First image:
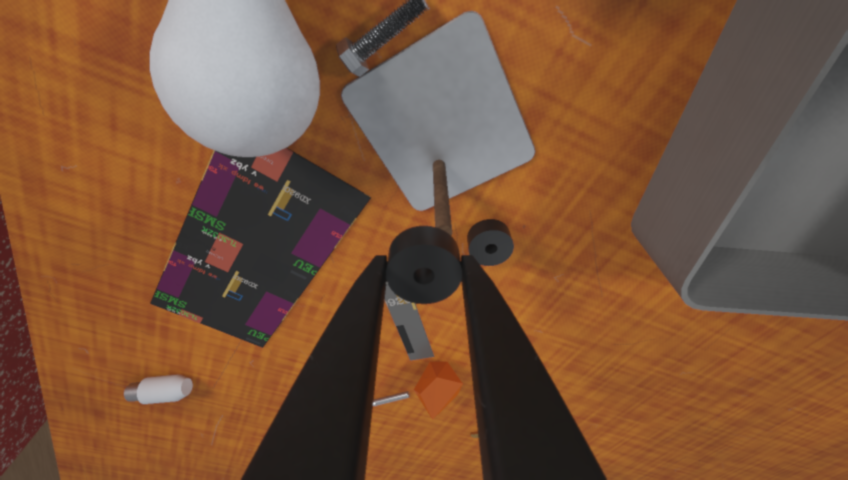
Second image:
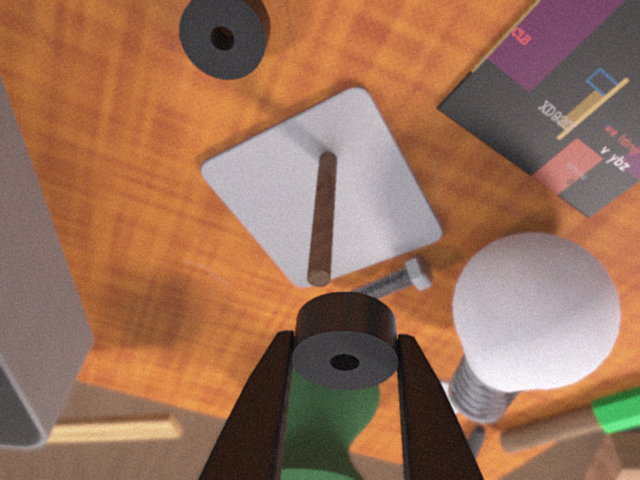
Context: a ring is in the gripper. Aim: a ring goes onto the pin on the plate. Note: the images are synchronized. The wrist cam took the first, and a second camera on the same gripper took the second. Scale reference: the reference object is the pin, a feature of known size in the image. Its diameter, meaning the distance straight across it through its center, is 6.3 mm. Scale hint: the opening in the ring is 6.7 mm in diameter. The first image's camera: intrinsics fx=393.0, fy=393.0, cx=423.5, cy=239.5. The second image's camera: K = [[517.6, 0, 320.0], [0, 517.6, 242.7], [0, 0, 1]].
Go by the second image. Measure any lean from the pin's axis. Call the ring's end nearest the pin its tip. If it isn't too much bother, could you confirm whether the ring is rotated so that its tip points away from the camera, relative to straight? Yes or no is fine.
No
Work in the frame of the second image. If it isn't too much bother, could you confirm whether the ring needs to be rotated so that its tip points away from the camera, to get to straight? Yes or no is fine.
Yes
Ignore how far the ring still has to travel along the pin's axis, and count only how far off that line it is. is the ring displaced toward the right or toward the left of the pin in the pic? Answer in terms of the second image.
toward the right
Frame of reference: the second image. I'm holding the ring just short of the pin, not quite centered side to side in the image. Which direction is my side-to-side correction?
Leftward.
